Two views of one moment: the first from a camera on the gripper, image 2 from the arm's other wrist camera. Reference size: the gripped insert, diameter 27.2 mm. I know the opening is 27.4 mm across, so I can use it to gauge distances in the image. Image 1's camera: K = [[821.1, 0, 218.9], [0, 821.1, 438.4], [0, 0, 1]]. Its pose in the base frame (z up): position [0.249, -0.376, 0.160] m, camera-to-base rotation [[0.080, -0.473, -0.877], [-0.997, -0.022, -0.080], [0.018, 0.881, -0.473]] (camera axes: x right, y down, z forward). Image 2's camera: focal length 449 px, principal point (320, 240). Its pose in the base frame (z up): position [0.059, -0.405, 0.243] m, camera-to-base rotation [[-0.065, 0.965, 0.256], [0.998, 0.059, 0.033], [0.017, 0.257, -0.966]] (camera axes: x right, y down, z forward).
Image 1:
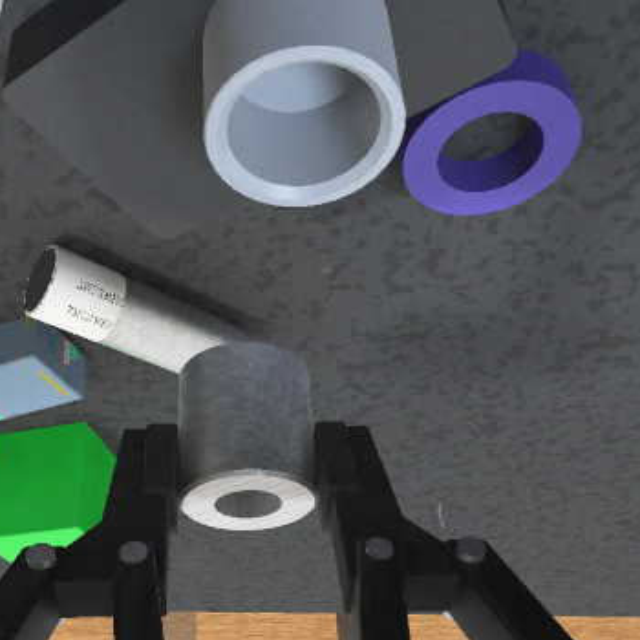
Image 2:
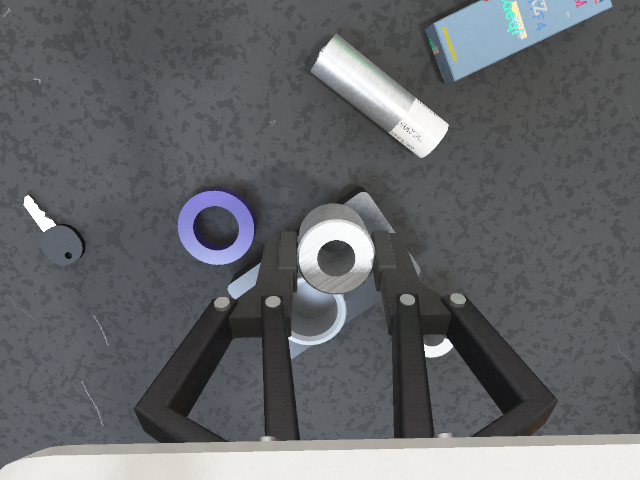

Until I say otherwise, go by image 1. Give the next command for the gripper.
Shift the gripped insert 14.4 mm right and 41.9 mm towards the camera. Then guide it straight in.
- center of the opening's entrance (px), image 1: (304, 136)
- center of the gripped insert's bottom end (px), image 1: (243, 379)
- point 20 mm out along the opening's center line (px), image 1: (312, 221)
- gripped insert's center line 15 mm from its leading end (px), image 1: (246, 442)
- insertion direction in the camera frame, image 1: [-0.02, -0.88, 0.47]
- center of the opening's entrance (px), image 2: (309, 312)
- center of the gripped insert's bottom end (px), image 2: (332, 236)
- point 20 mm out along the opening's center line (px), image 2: (309, 330)
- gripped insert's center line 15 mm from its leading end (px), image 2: (334, 247)
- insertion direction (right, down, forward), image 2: [-0.02, -0.26, 0.97]
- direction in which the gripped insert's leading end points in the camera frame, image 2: [-0.02, -0.27, 0.96]
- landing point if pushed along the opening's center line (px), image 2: (330, 223)
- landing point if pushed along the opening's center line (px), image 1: (240, 290)

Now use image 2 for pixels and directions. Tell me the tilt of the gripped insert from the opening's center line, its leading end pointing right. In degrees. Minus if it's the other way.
0

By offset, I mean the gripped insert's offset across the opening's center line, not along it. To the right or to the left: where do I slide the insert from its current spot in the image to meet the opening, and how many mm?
To the left, 11.7 mm

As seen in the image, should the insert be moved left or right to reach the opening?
Left
